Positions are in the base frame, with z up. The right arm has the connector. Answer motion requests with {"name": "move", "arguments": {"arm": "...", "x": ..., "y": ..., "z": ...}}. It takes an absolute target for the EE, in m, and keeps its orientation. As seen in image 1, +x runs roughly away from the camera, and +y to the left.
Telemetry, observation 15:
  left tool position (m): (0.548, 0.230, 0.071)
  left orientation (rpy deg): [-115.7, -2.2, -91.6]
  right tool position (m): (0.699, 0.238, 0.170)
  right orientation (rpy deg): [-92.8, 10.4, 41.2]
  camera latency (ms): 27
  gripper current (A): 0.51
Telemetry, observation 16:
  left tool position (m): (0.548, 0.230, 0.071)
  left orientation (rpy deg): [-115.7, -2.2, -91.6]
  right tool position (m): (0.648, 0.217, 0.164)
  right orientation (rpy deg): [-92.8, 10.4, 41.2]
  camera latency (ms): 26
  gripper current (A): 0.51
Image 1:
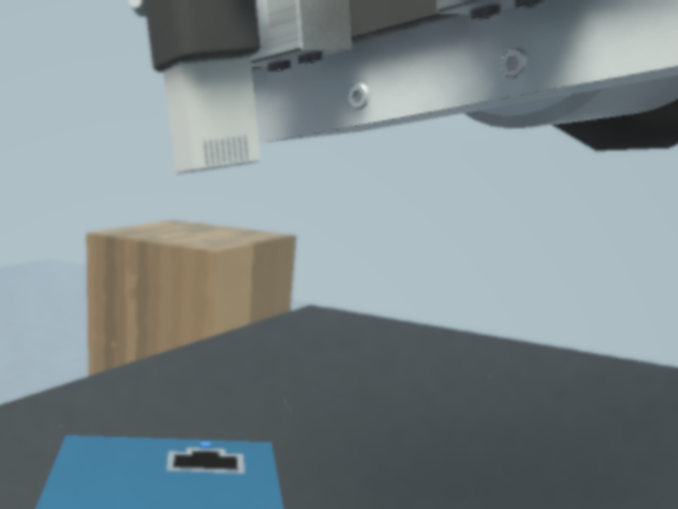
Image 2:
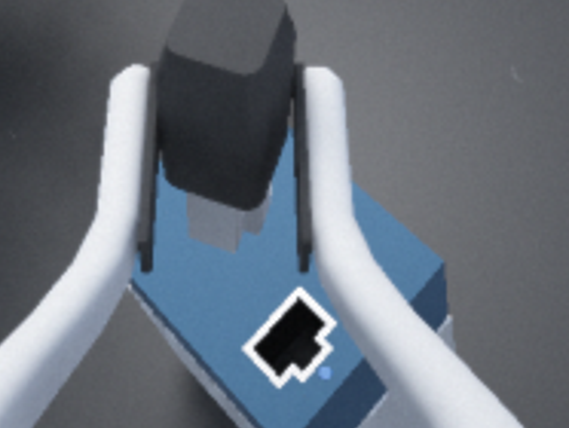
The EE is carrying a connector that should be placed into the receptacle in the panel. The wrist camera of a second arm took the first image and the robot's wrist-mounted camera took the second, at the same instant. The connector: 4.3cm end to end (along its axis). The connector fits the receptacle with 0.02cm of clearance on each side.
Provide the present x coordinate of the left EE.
0.548
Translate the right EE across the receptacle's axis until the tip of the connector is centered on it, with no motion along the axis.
{"name": "move", "arguments": {"arm": "right", "x": 0.650, "y": 0.217, "z": 0.164}}
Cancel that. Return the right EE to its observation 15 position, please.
{"name": "move", "arguments": {"arm": "right", "x": 0.699, "y": 0.238, "z": 0.170}}
